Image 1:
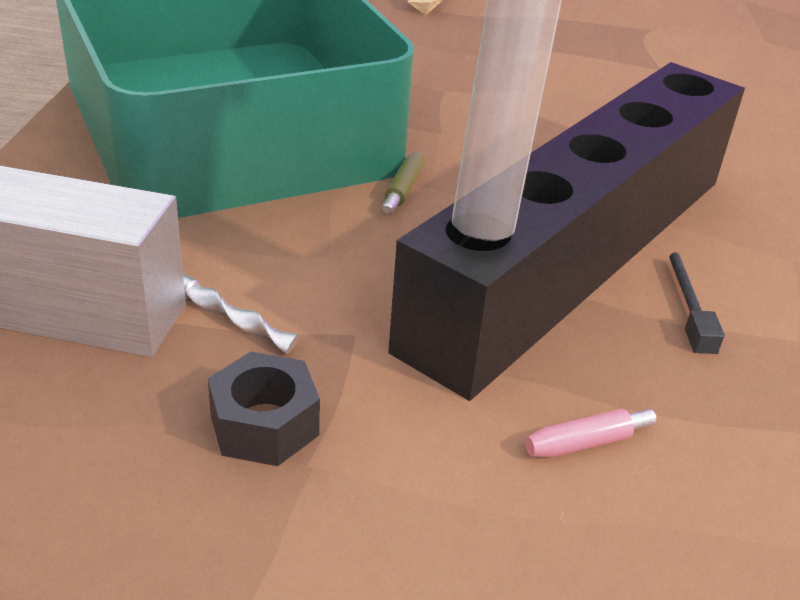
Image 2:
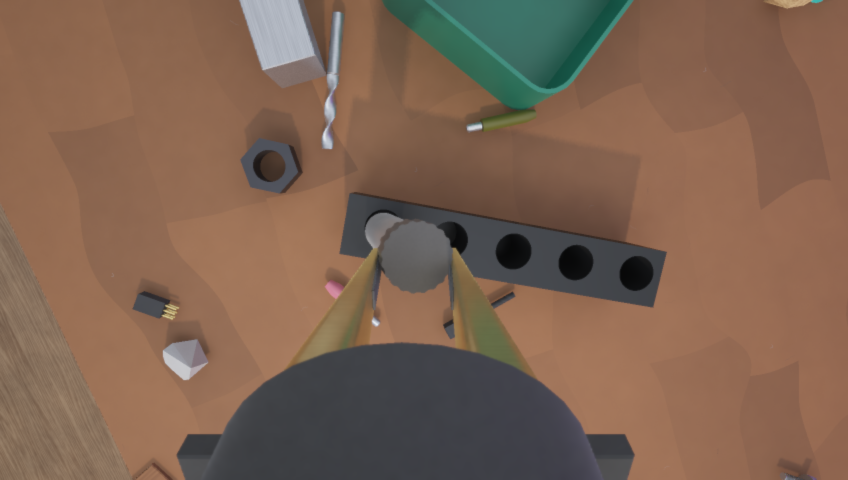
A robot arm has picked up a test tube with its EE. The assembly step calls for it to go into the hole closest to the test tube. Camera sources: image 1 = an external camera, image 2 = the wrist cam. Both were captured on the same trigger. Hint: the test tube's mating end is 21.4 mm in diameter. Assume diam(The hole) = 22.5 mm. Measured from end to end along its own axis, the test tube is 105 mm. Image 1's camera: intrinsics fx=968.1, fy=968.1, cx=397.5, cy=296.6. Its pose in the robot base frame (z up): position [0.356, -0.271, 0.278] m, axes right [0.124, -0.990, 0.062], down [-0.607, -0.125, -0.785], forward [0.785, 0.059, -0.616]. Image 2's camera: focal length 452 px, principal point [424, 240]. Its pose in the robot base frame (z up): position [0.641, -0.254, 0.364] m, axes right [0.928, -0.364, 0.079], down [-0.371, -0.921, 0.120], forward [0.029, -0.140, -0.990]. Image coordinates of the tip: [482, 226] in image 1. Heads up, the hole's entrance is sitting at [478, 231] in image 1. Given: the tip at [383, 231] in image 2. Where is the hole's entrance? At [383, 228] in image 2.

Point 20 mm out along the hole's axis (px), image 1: [485, 180]
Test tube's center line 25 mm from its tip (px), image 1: [495, 158]
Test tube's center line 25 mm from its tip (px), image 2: [388, 235]
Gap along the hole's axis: 0.26 cm
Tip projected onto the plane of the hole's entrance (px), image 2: [383, 230]
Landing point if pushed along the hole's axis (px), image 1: [481, 233]

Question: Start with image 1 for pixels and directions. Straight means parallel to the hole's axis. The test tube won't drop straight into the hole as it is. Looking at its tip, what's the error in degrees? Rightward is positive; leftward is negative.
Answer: -2°

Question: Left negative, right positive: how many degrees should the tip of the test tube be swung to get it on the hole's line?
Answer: 2°

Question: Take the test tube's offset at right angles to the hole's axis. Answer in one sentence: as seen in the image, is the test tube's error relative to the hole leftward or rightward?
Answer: Its error is rightward.

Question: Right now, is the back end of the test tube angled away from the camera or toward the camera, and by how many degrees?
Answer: Away from the camera, 7 degrees

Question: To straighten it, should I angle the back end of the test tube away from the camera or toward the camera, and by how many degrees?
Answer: Toward the camera, 7 degrees

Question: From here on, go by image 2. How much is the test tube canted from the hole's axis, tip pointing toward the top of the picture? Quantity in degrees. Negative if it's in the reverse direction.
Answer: 0

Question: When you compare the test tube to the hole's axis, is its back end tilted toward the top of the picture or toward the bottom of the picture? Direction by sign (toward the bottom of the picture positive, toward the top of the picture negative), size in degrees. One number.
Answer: 0
